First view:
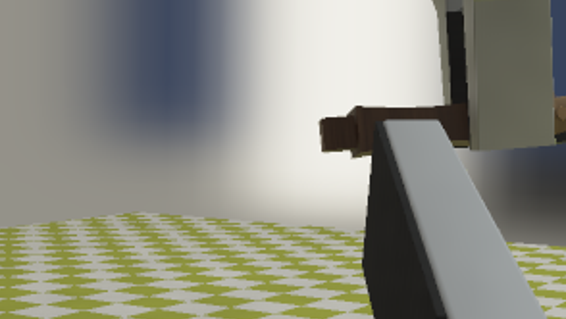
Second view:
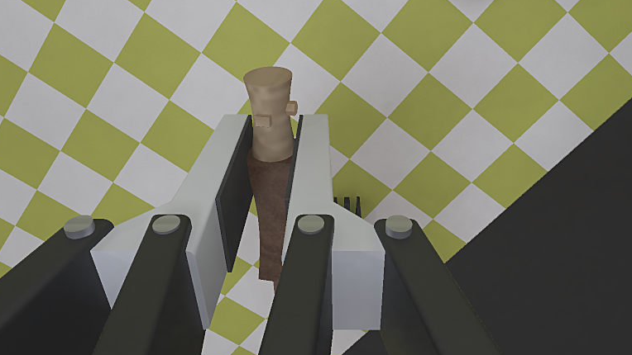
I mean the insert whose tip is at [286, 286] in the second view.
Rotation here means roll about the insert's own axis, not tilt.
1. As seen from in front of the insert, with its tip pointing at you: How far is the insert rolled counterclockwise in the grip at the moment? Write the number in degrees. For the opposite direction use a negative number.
+11
